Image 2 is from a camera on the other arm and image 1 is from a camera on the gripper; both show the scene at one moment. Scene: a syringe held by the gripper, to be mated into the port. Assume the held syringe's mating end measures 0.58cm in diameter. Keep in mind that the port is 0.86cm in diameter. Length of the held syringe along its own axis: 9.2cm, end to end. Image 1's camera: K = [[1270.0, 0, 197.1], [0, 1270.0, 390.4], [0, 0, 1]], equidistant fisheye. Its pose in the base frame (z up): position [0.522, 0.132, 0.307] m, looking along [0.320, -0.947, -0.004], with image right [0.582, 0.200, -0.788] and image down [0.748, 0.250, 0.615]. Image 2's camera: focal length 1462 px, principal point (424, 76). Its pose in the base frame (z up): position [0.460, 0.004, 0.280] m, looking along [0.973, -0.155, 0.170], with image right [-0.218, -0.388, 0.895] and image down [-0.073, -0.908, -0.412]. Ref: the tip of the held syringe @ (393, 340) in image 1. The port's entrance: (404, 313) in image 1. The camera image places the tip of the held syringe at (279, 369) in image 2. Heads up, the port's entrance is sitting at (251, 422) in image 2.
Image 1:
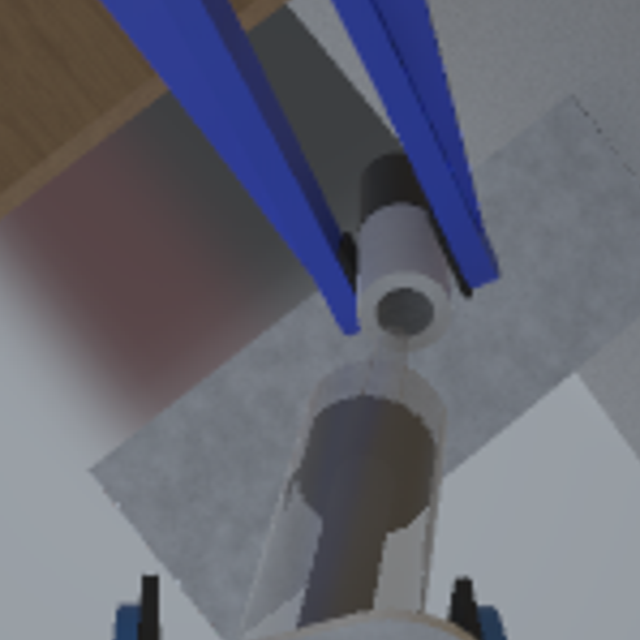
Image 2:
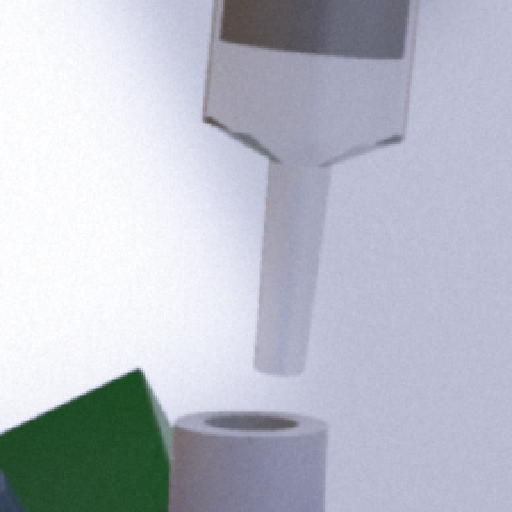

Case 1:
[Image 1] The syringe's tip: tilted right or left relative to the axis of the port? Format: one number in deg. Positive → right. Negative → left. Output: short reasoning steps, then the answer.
Tip at (393, 340)
50 mm back along its center line: (349, 553)
If it were straight, that would be at (396, 592)
The difference has a component of 46.0 px left
At about 8.89 px/mm, that's 46.0 / 8.89 = 5.2 mm
Its back end leans asin(5.2 / 50) = 6° that way, so its tip points right
Answer: +6

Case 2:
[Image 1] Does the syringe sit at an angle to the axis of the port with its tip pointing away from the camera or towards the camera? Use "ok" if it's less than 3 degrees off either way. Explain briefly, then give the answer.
If it were straight, the syringe would be seen about 35° from end-on
It's seen about 29° from end-on
Its back end leans 35 - 29 = 6° towards the camera, so its tip points away from the camera
Answer: away

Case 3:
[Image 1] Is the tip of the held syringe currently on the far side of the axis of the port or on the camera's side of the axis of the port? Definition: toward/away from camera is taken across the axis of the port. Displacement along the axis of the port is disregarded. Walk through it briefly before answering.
Image 1: tip at (393, 340), port at (404, 313)
Image 2: tip at (279, 369), port at (251, 422)
Let g be the gap along the axis, d the offset away from image 1's camera, and s the offset to the right in image 1
s ≈ -1.8 mm
In image 1 it looks 3.9 mm out along the axis: 0.55 g + 0.83 d + 0.01 s = 3.9
In image 2 it looks 4.9 mm out along the axis: 0.99 g + 0.15 d + 0.07 s = 4.9
Solving: g = 4.8 mm, d = 1.5 mm
Answer: far side

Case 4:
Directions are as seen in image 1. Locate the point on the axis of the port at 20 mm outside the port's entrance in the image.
(407, 396)

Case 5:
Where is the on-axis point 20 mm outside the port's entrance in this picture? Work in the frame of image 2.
(263, 202)

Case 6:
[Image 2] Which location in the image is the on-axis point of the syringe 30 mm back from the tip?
(312, 44)

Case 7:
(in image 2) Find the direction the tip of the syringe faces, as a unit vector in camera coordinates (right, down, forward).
[-0.11, 0.99, 0.07]

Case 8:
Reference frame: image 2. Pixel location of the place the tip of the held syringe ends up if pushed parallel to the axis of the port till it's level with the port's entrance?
(276, 422)

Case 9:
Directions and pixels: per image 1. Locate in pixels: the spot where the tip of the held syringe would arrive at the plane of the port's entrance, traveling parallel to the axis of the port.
(392, 321)

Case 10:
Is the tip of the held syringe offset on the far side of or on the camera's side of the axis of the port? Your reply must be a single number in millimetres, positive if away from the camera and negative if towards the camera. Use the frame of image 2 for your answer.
+0.6

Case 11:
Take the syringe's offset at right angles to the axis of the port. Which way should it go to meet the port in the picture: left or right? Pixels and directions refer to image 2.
Left

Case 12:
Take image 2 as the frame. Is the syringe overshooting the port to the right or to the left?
right
